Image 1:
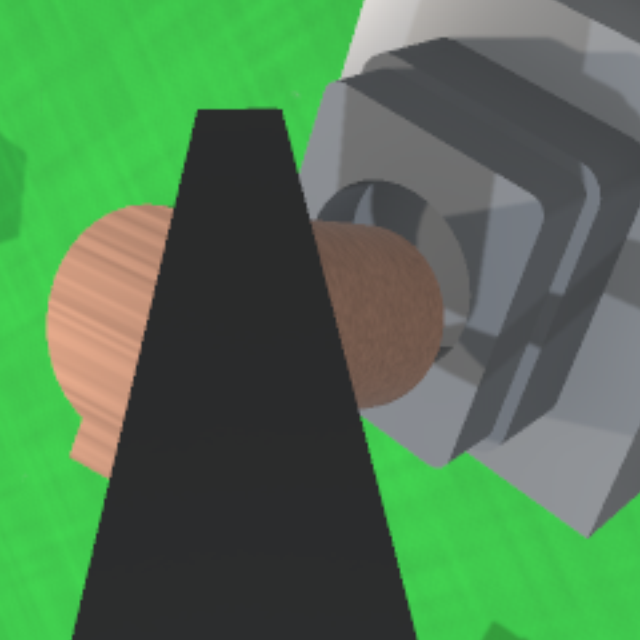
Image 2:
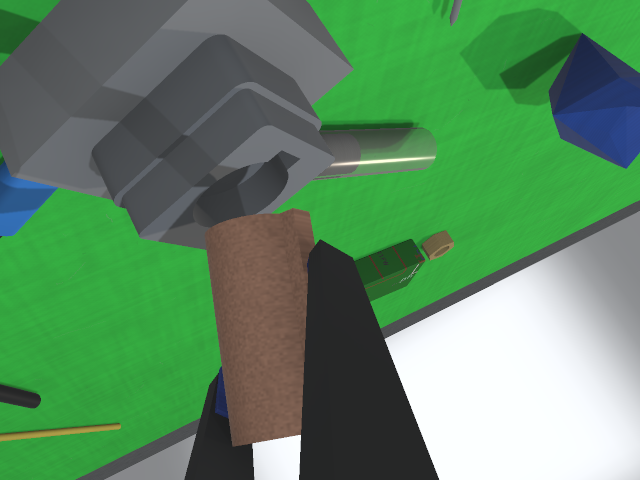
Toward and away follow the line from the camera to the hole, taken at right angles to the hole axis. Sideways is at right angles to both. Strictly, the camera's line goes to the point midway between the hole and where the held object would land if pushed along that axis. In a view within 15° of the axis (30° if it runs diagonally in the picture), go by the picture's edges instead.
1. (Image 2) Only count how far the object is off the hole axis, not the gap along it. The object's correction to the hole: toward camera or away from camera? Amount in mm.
Away from camera, 4 mm.
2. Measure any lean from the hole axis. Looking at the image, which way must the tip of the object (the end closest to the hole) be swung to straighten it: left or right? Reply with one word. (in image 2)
left
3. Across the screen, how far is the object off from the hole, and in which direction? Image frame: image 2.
2 mm to the left
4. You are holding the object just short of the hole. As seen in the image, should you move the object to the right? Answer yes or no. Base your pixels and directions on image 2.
Yes
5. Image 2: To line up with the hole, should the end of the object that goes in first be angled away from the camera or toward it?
away
